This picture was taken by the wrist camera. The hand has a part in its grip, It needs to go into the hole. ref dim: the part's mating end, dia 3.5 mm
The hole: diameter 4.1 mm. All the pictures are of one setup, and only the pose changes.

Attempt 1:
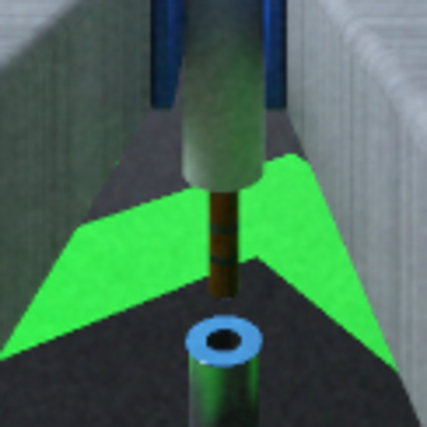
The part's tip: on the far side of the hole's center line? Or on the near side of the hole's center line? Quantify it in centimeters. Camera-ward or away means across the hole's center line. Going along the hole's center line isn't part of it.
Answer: 0.00 cm
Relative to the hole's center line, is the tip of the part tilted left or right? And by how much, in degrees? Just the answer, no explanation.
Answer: 0.0°
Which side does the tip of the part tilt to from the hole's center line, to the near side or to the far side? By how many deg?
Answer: 0.0°
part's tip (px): (223, 293)
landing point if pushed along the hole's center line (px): (223, 340)

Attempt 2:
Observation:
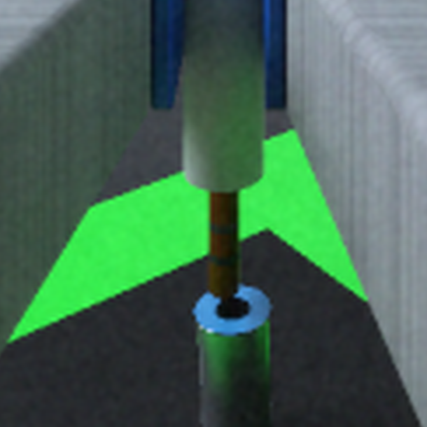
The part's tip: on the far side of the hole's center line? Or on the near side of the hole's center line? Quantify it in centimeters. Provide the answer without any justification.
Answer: 0.04 cm to the far side
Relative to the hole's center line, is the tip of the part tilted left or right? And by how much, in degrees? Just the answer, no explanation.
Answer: 2.5° left
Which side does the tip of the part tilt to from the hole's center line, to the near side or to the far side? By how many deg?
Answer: 0.5° to the near side
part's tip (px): (223, 293)
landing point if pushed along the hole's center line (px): (224, 307)

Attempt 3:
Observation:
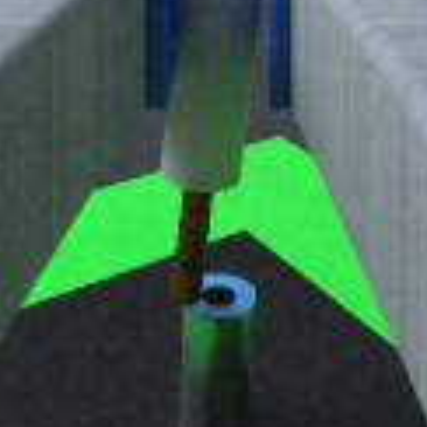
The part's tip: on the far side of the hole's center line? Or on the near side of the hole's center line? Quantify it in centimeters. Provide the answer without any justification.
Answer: 0.30 cm to the near side
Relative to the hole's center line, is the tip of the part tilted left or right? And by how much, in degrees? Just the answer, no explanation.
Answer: 5.0° left
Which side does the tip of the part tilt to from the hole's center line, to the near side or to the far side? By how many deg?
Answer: 2.2° to the near side
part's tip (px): (185, 300)
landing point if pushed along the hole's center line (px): (184, 311)

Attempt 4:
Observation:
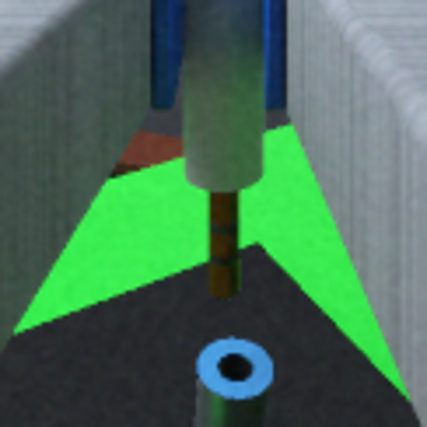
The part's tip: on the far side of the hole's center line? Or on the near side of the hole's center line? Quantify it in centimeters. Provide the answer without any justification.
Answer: 0.19 cm to the far side
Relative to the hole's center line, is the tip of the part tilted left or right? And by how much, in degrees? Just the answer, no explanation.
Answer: 5.6° right
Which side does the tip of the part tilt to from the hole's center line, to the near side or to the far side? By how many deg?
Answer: 5.9° to the near side
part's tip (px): (223, 293)
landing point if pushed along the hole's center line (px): (218, 353)

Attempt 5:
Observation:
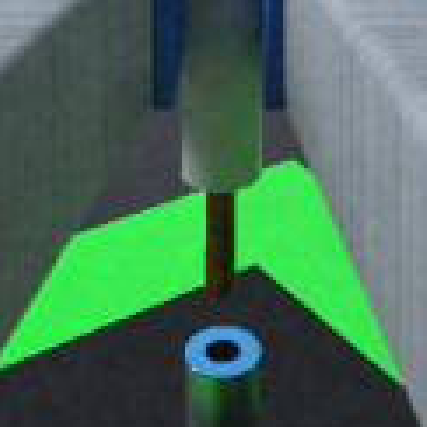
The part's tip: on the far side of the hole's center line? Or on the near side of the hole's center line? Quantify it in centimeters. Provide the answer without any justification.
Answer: 0.01 cm to the far side
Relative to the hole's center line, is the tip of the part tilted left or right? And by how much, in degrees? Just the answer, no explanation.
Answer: 0.6° left
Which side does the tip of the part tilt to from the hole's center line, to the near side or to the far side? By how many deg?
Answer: 0.0°
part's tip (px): (220, 293)
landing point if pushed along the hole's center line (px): (220, 350)

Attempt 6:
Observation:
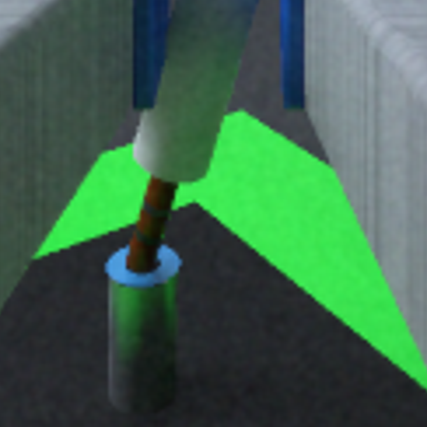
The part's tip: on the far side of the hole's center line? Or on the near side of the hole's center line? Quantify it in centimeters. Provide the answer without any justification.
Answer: 0.13 cm to the near side
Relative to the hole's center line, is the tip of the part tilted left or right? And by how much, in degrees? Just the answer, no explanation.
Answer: 15.3° left
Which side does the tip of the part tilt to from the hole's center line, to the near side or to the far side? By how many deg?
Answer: 7.1° to the far side
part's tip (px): (139, 267)
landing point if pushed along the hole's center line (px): (139, 271)

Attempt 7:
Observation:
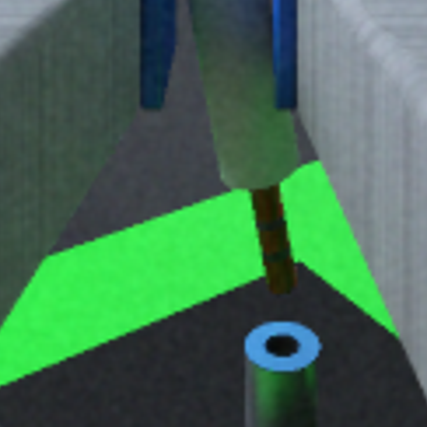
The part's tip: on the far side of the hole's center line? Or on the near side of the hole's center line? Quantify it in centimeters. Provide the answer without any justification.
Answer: 0.14 cm to the near side
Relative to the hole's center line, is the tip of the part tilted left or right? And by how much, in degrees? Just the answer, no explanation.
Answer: 10.8° right
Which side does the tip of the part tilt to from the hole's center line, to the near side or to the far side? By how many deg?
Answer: 0.1° to the near side
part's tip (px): (283, 289)
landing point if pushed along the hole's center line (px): (283, 354)

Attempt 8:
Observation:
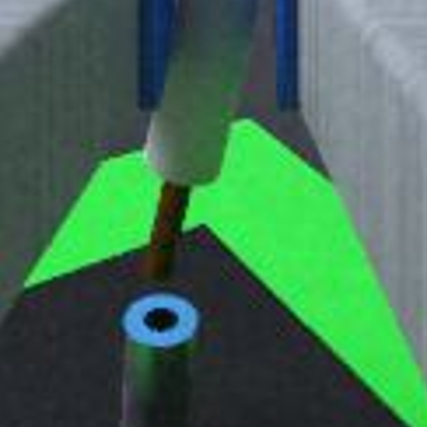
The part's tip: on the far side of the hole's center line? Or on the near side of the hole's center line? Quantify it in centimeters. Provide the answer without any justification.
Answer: 0.08 cm to the near side
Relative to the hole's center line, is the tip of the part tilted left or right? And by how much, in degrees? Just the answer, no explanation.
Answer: 9.2° left
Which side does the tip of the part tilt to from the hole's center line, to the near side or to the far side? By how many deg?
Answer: 1.2° to the far side
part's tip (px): (157, 274)
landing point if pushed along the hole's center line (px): (154, 324)
